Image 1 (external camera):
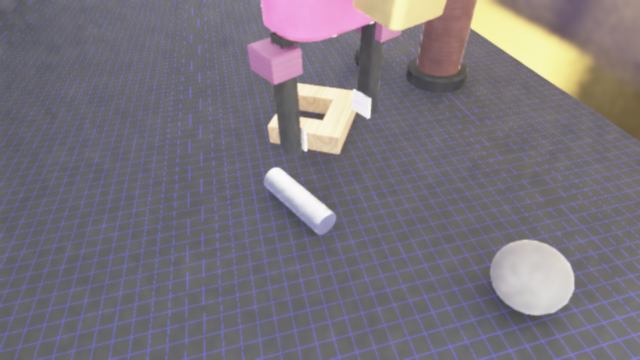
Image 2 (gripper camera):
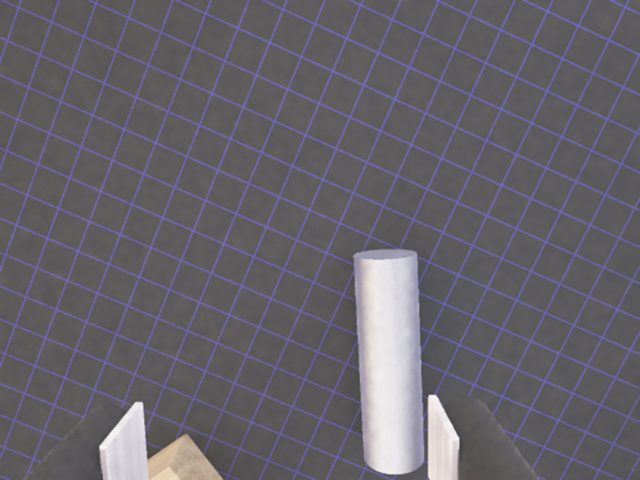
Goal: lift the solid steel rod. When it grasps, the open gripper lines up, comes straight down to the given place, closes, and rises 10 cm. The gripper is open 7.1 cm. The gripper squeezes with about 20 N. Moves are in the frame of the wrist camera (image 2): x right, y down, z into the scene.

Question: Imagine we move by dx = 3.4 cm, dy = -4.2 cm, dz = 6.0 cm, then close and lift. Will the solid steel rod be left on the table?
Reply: Yes
